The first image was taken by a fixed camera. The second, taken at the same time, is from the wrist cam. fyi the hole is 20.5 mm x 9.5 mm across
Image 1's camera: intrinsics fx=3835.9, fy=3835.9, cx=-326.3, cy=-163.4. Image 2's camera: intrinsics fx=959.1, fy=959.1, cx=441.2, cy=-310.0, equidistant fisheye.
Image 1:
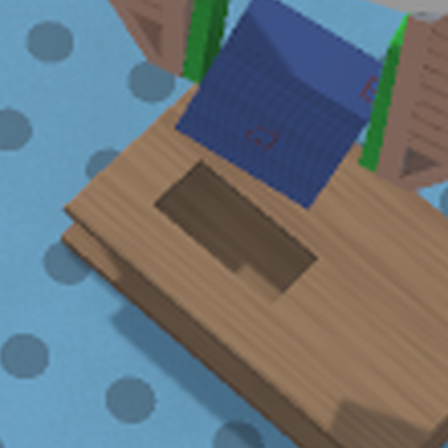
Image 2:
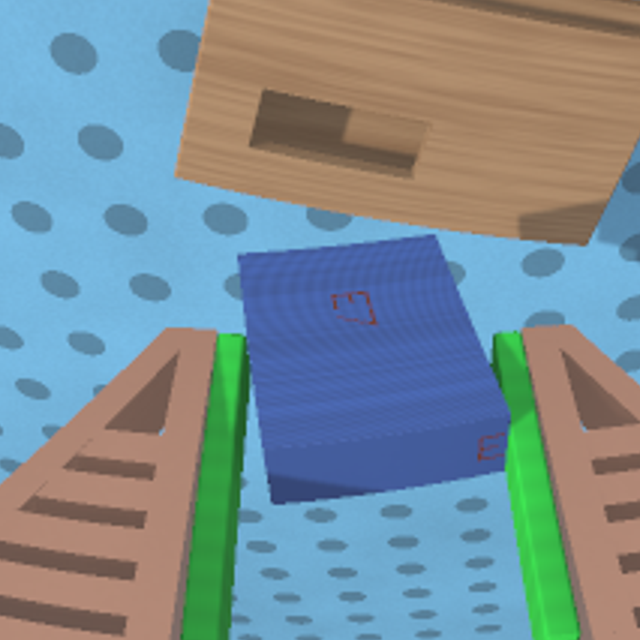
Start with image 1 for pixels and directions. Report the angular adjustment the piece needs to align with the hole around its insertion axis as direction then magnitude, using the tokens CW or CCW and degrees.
CW 14

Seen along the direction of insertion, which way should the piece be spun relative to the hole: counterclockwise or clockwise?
It should be spun clockwise.

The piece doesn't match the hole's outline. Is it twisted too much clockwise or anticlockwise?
anticlockwise

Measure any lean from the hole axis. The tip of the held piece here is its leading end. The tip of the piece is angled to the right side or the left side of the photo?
It is angled to the left side.

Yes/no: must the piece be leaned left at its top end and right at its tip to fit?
yes

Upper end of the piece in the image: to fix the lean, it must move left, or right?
left
